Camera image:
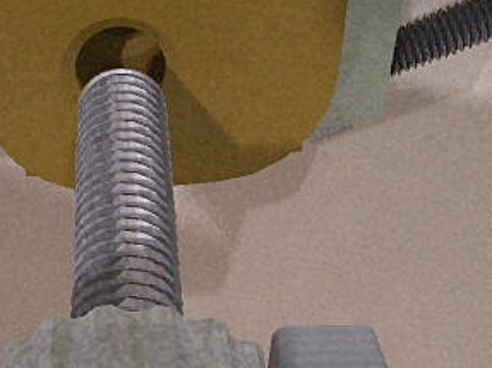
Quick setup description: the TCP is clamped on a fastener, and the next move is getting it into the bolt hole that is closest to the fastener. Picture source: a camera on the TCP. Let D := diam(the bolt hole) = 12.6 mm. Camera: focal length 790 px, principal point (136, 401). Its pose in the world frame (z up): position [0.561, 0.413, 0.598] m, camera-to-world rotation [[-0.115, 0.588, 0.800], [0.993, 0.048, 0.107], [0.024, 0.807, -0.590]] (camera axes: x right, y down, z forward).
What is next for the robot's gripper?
It's lined up and straight, so guide it straight in.

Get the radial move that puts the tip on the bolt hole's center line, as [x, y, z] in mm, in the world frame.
[-0.3, -0.1, 0.0]

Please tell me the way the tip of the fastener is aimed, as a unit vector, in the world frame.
[0.00, 0.00, -1.00]
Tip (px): (122, 107)
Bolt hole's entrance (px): (120, 76)
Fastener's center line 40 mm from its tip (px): (127, 335)
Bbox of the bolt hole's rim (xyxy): [74, 32, 166, 117]
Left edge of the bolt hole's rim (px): (75, 77)
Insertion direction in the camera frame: [-0.02, -0.81, 0.59]
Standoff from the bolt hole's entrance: 7 mm
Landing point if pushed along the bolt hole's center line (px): (121, 78)
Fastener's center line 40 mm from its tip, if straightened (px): (127, 336)
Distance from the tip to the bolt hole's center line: 0 mm
